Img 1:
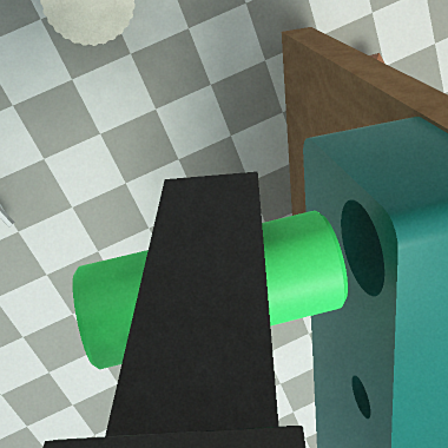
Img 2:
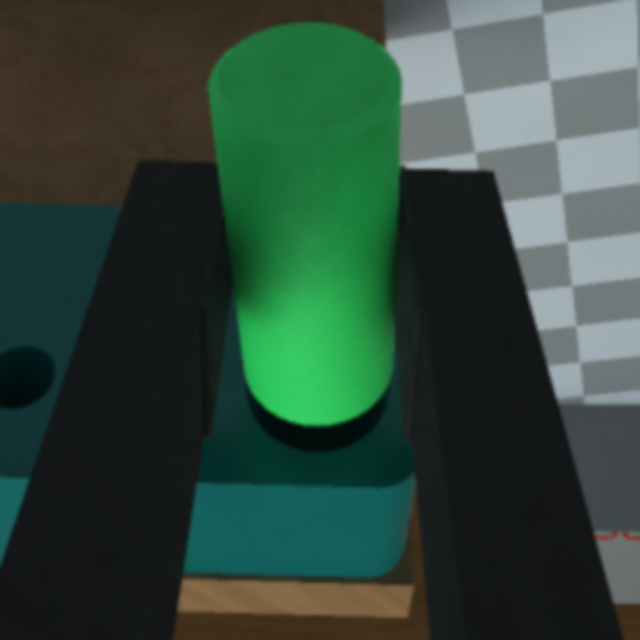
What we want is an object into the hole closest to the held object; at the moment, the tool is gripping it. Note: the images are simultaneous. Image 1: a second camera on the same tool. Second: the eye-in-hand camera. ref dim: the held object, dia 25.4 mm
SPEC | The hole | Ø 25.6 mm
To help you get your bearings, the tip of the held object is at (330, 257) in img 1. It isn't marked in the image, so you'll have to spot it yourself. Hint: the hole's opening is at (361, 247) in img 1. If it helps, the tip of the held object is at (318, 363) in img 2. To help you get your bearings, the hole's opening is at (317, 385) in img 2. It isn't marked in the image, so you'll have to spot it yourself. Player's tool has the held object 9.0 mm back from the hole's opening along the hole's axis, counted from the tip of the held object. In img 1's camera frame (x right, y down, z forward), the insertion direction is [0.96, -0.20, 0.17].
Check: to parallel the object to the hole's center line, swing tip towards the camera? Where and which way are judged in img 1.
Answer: No

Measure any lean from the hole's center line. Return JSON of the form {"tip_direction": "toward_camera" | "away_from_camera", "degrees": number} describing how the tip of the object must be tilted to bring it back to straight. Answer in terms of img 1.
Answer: {"tip_direction": "away_from_camera", "degrees": 4}

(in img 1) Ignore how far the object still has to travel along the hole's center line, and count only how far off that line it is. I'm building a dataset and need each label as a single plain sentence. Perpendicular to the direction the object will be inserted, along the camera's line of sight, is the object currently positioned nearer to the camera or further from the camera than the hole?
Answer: It is positioned nearer to the camera.

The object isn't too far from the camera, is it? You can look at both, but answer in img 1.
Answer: No, it isn't.

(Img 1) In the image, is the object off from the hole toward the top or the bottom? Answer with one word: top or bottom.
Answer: bottom

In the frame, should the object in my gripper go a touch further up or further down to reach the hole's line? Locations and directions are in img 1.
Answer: up

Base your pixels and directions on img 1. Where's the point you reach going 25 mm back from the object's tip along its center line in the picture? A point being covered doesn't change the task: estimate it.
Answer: (236, 281)

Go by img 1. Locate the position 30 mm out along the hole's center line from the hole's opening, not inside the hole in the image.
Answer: (250, 273)

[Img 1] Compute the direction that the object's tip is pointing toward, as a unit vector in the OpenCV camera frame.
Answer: [0.97, -0.22, 0.11]

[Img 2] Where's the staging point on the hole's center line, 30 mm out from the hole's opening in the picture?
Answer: (320, 282)

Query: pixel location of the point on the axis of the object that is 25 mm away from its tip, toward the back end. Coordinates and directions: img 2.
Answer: (314, 266)

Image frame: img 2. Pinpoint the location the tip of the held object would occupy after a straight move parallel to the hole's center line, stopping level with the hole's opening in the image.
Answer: (317, 391)

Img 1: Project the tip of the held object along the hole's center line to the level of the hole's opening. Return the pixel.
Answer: (363, 250)
